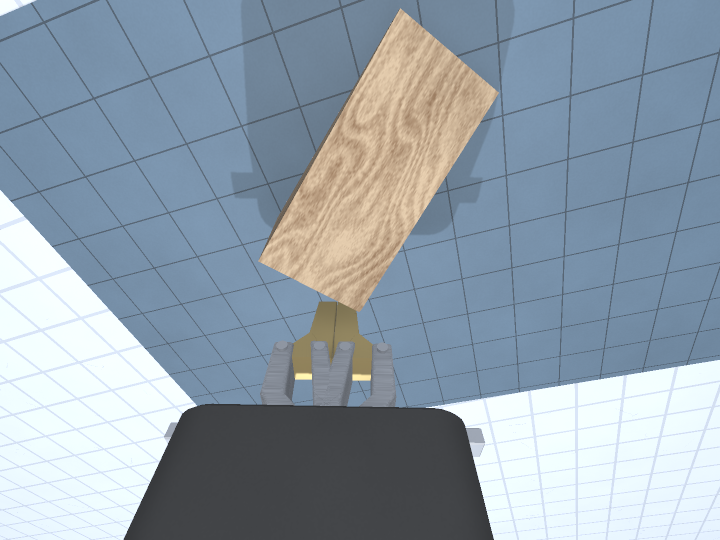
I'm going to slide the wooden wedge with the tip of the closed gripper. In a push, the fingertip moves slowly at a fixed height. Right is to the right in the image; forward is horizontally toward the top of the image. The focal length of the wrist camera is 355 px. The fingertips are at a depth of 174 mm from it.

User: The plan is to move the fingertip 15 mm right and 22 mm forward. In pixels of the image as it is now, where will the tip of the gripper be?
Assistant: (367, 276)

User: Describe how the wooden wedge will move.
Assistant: It slides, and turns counterclockwise by about 10° (seen from above).

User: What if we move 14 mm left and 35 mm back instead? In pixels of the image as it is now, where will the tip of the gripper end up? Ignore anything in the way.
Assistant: (313, 360)

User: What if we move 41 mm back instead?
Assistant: (340, 368)
